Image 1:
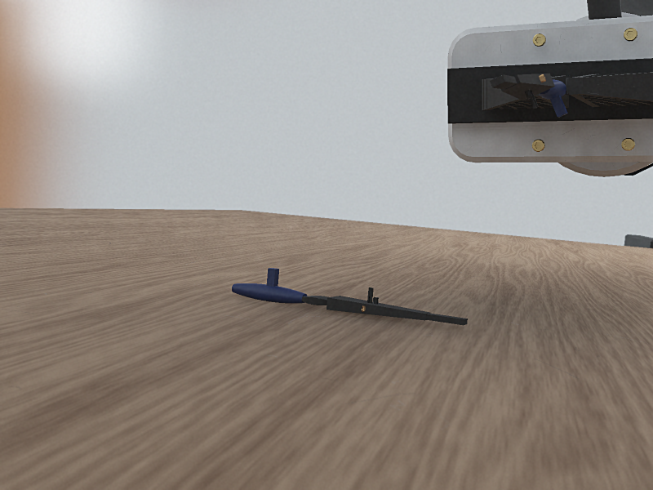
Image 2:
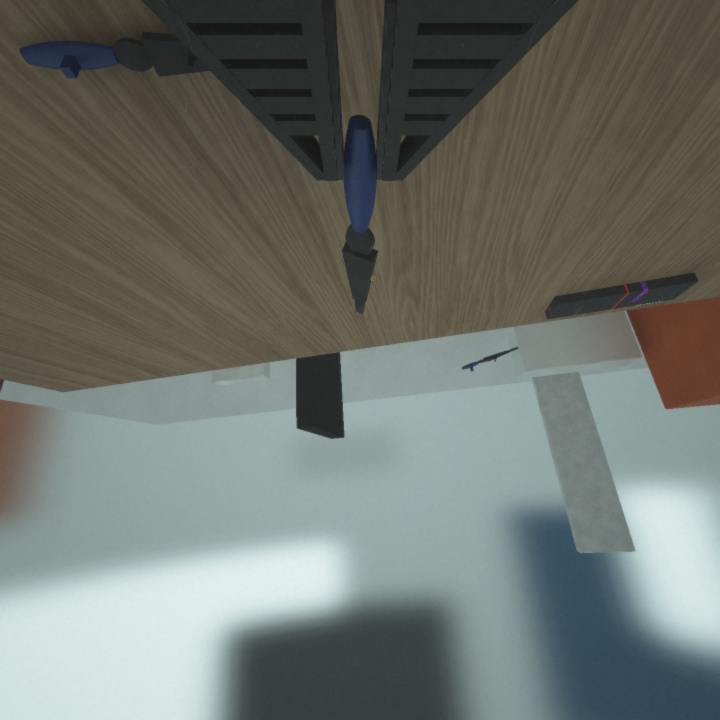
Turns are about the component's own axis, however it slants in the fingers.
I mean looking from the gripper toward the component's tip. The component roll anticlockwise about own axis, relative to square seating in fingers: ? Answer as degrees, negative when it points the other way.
-23
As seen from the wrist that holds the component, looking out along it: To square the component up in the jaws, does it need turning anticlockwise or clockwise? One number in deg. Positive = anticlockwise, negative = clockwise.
23
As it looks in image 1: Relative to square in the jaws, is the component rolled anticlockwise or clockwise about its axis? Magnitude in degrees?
anticlockwise, 23°
